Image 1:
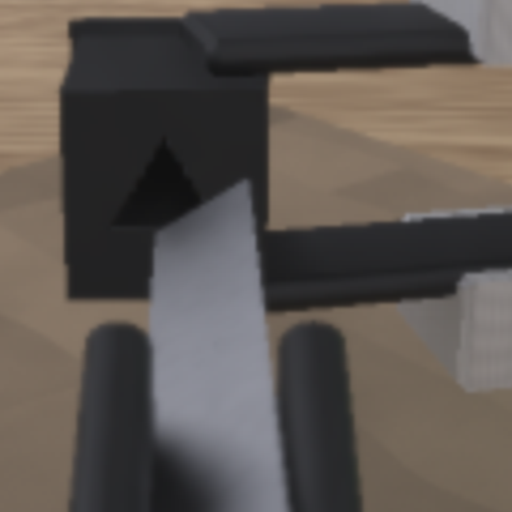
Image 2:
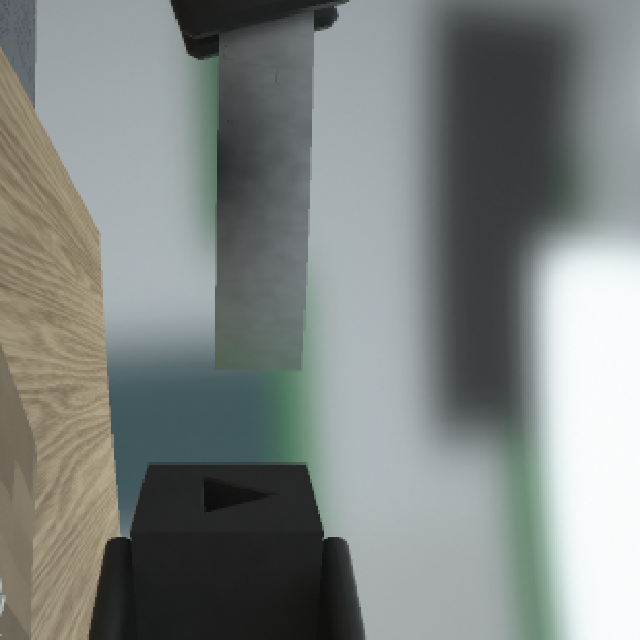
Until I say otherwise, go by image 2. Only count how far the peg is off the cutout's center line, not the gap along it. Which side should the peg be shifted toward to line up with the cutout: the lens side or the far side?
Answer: the far side
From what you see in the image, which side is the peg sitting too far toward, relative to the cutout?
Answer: The right
